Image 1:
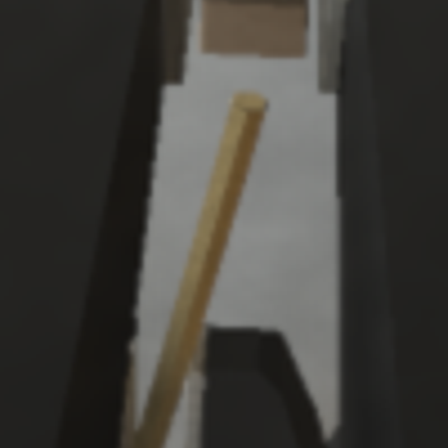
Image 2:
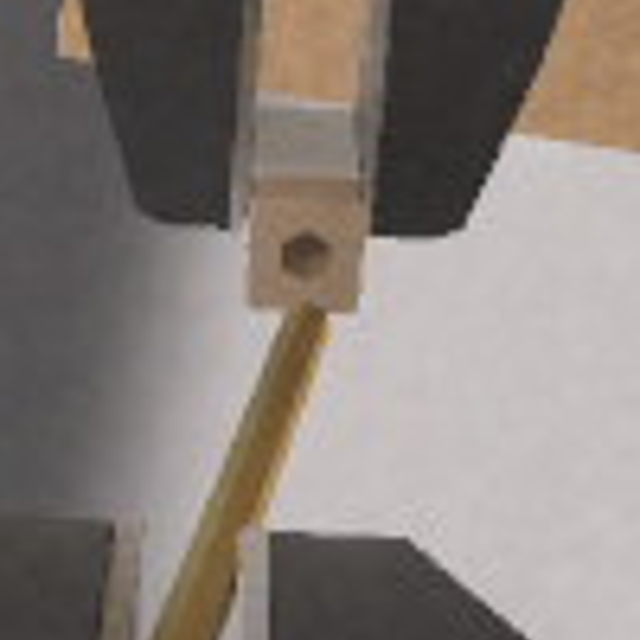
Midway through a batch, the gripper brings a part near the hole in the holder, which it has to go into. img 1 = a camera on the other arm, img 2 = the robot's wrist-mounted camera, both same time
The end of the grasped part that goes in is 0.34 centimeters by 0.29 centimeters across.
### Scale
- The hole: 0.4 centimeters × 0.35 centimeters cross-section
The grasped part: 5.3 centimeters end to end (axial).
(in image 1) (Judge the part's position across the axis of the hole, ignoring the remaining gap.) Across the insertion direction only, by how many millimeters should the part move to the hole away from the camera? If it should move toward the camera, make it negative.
-1.4 mm
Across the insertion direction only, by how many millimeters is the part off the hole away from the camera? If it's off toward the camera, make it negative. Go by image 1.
+1.4 mm
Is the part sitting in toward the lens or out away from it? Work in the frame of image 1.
out
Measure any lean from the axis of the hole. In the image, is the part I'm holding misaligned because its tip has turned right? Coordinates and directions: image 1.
Yes
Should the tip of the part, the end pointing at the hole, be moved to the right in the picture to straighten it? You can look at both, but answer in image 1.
No
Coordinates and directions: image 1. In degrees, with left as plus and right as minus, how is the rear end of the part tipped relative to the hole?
+9°
